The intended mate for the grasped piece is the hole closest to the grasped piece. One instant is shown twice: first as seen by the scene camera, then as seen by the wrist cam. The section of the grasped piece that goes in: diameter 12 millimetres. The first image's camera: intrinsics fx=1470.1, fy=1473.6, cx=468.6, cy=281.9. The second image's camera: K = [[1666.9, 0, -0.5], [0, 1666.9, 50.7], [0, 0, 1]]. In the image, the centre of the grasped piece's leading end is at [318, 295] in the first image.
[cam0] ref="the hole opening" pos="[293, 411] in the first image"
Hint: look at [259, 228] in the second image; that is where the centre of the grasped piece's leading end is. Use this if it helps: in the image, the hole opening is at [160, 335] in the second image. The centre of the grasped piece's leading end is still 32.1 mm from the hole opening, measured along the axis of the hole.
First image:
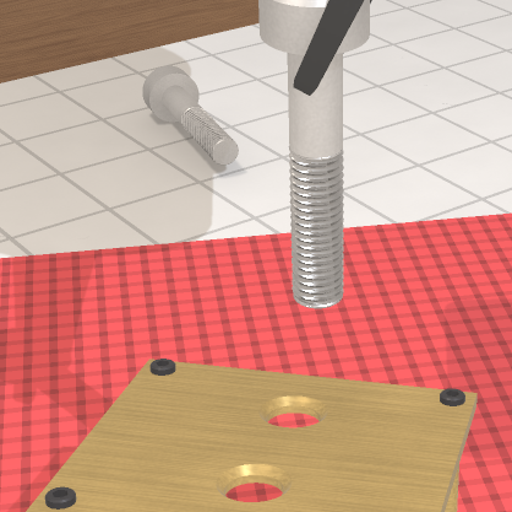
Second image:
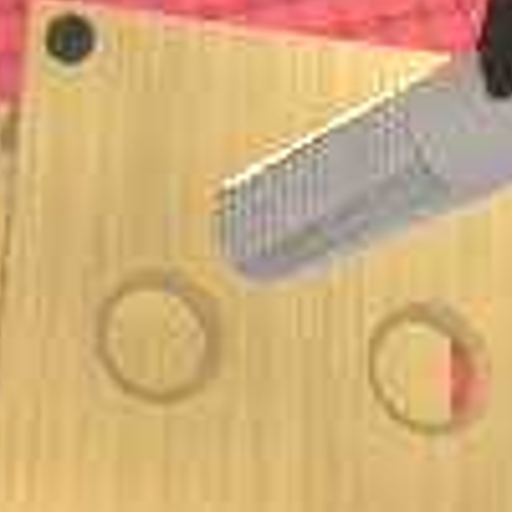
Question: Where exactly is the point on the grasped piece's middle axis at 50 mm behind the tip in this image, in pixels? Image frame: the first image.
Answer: [315, 99]

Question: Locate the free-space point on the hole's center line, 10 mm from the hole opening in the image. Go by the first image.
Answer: [293, 374]

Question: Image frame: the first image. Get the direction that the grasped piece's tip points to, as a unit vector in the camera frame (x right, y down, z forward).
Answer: [-0.05, 0.84, 0.54]

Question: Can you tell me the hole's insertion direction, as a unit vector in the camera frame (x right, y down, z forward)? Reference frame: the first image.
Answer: [-0.04, 0.92, 0.38]

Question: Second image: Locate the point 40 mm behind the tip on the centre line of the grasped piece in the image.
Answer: [476, 123]

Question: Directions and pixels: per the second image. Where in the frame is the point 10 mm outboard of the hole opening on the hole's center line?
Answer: [180, 321]

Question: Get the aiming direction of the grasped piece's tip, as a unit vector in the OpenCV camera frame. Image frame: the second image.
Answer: [-0.32, 0.32, 0.89]

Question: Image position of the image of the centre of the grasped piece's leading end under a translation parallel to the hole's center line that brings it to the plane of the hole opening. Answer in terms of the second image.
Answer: [183, 285]

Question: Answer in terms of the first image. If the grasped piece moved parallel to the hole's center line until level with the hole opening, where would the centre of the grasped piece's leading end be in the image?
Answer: [317, 419]

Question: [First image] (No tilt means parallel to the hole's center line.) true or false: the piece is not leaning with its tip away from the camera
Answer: false

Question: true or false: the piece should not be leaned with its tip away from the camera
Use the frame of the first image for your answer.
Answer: true

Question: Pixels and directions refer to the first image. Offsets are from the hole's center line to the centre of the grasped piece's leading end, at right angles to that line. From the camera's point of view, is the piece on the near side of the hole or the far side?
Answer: The near side.

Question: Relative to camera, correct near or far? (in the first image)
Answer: Far

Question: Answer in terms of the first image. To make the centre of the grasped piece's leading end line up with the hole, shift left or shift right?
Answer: left

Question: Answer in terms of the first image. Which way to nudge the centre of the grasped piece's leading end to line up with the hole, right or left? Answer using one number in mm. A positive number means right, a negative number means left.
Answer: -6

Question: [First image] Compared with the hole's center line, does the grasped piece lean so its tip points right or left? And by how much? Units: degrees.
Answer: right, 1°

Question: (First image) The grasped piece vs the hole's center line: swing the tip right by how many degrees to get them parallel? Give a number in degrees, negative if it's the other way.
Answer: -1
